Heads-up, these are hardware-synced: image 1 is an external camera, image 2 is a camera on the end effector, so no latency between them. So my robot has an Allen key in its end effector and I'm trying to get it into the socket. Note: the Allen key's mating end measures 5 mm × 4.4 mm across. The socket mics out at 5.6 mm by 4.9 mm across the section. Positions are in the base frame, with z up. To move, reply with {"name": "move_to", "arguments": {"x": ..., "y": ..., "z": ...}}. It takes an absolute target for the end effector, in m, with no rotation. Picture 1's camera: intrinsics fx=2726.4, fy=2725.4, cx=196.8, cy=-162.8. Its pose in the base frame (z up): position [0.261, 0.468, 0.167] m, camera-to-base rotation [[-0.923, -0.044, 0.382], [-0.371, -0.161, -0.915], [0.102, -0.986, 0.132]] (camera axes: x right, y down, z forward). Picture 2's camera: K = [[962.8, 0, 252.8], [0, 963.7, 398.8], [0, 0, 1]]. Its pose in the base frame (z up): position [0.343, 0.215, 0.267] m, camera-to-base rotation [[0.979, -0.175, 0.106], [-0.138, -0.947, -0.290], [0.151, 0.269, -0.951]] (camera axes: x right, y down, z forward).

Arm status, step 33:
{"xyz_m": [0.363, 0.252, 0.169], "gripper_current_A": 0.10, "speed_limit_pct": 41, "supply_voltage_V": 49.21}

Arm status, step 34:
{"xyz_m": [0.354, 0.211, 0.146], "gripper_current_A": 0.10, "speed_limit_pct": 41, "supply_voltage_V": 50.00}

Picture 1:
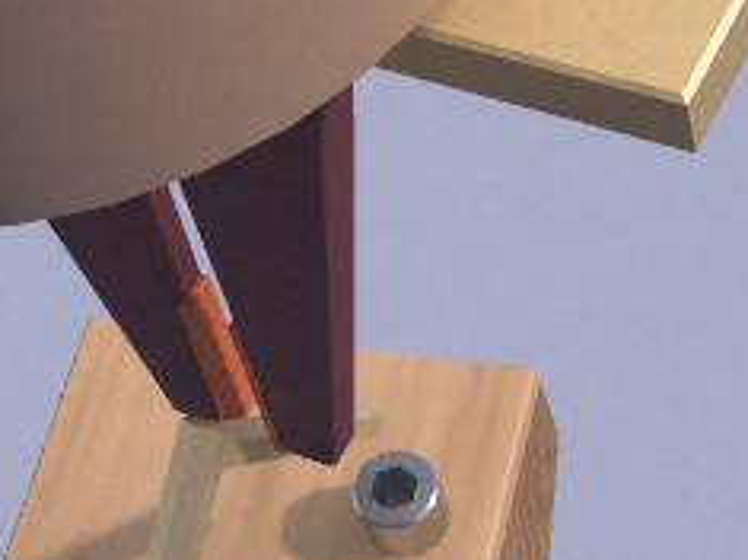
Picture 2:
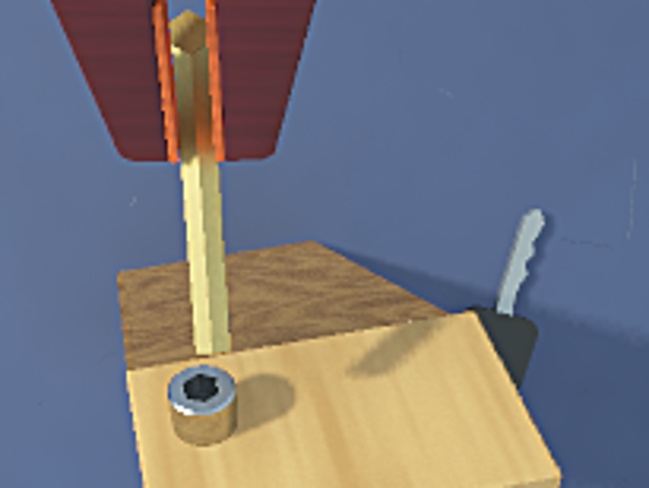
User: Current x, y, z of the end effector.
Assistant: [0.354, 0.211, 0.146]
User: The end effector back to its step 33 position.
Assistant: {"name": "move_to", "arguments": {"x": 0.363, "y": 0.252, "z": 0.169}}
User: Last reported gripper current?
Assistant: 0.10 A
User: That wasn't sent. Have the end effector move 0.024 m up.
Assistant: {"name": "move_to", "arguments": {"x": 0.354, "y": 0.211, "z": 0.170}}
